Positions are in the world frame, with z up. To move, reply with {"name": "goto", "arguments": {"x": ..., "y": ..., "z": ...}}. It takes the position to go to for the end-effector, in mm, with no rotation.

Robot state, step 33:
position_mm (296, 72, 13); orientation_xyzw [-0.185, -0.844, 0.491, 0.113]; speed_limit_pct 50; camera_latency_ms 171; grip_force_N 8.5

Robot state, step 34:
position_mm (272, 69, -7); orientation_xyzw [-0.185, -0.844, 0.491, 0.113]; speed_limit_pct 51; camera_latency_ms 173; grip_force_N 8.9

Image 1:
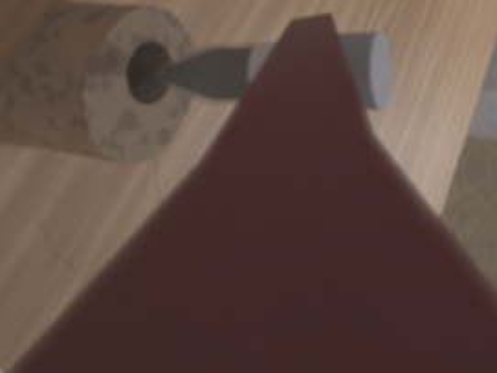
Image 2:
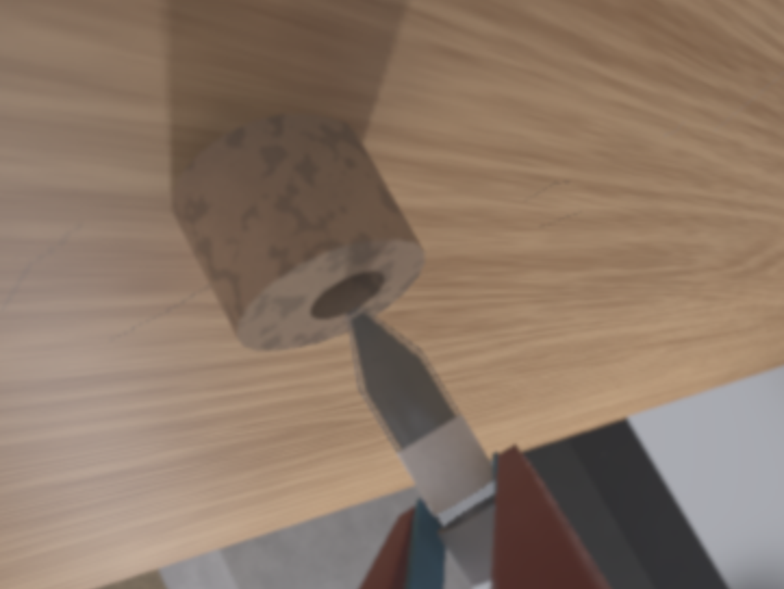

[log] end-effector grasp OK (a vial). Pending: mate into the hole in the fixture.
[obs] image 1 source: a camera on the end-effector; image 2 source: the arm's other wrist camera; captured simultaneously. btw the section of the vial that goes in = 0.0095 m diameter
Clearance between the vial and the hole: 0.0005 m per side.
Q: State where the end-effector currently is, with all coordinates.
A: (272, 69, -7)
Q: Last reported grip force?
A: 8.9 N
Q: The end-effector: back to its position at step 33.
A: {"name": "goto", "arguments": {"x": 296, "y": 72, "z": 13}}
